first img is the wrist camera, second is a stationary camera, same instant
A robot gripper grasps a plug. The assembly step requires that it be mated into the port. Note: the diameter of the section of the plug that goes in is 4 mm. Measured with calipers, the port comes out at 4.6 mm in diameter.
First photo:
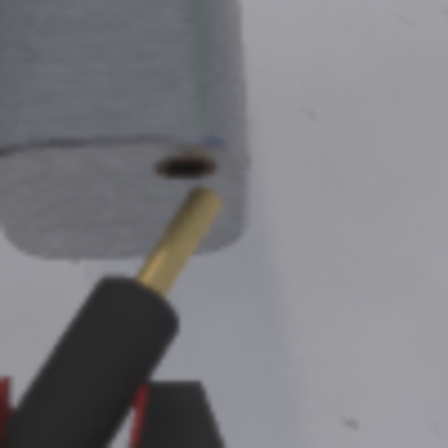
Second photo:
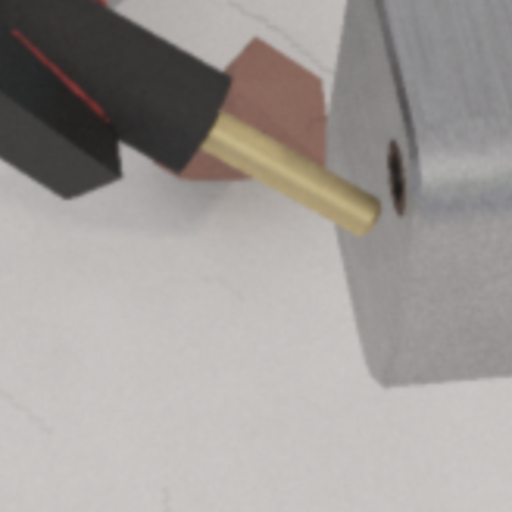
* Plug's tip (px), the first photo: (207, 195)
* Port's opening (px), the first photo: (185, 167)
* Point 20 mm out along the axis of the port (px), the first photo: (192, 338)
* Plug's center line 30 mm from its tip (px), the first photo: (84, 393)
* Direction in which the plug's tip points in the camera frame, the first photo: [0.42, -0.71, 0.57]
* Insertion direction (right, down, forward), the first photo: [-0.05, -0.95, 0.31]
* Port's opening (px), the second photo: (396, 178)
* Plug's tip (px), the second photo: (374, 220)
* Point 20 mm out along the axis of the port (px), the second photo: (182, 196)
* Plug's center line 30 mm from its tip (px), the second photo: (91, 61)
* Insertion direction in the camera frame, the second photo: [0.99, -0.08, 0.07]
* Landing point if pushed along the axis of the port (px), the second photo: (398, 218)
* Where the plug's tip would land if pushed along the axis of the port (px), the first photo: (207, 177)
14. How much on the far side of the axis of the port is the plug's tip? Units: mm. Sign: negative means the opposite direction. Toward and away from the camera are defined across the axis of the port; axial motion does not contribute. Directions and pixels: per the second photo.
1
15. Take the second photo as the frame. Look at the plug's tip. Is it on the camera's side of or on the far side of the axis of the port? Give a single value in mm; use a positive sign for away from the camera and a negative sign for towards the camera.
1
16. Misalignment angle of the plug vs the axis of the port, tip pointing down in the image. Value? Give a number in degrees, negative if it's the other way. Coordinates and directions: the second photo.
34
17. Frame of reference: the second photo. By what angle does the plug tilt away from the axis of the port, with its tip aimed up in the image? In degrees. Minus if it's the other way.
-34
